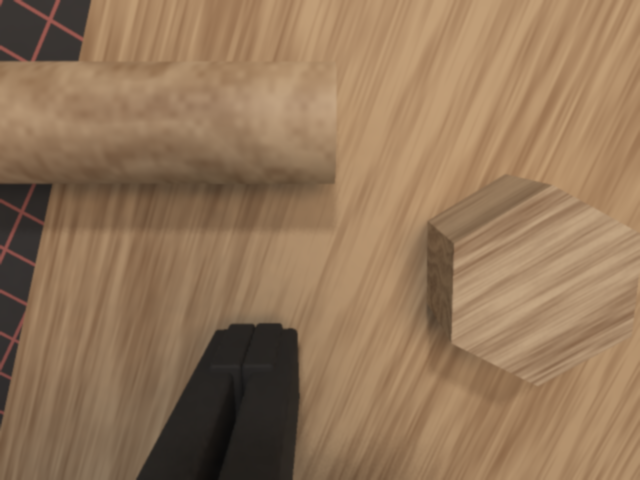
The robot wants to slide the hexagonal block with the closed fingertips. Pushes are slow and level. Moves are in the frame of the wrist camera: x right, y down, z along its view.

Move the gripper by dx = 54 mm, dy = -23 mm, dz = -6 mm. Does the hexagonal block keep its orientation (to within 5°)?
Yes.

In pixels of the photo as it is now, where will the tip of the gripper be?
[461, 283]

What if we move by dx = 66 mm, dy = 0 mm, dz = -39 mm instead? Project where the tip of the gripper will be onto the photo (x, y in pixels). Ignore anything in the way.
[581, 423]

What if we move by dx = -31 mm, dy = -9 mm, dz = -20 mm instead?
[112, 348]

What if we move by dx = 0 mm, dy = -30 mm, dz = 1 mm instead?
[258, 255]

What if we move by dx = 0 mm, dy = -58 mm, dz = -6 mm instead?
[254, 146]

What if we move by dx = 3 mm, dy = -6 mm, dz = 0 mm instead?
[267, 341]
